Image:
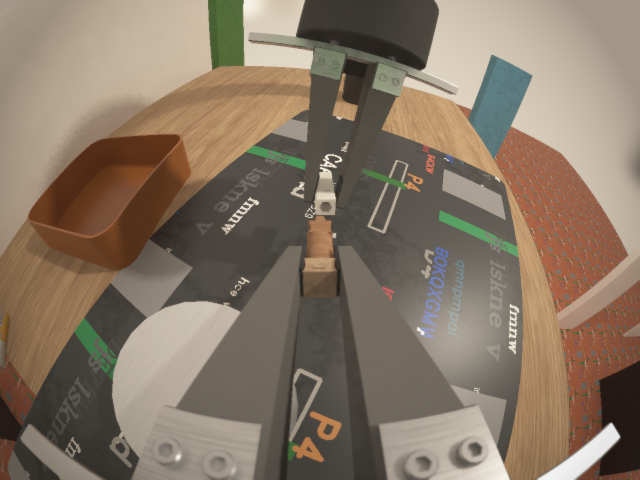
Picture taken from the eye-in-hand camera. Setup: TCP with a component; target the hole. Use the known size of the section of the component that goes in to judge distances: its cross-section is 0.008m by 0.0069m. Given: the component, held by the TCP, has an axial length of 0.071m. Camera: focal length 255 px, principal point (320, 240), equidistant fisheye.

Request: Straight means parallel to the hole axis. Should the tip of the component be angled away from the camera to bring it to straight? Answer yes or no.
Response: no

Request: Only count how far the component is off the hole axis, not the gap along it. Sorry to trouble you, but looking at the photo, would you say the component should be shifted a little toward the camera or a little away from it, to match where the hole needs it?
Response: toward

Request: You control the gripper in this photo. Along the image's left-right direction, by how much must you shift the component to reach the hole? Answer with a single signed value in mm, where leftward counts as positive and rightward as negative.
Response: -4 mm

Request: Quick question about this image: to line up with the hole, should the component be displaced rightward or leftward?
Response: It should be displaced rightward.

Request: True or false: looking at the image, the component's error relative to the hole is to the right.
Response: False
